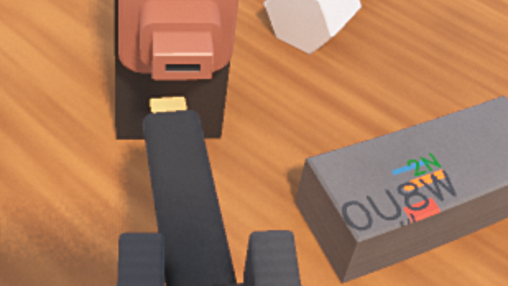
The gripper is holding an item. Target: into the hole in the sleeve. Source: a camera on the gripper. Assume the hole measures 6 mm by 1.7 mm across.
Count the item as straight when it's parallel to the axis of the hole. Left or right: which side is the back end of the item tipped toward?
Right

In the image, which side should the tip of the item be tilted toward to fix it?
Right

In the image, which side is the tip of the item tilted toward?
Left

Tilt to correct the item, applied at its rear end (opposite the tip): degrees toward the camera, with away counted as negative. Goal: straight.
-3°

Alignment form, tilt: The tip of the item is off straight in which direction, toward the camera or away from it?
The tip is off straight by 3° away from the camera.

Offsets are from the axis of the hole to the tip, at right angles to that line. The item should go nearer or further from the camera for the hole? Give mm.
Further, 2 mm.

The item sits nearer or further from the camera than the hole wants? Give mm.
Nearer, 2 mm.

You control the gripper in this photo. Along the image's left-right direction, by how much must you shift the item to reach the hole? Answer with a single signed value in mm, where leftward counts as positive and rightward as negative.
-3 mm

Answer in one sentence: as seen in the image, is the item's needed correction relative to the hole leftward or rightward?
Its needed correction is rightward.

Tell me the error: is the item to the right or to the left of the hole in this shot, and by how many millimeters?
To the left, 3 millimeters
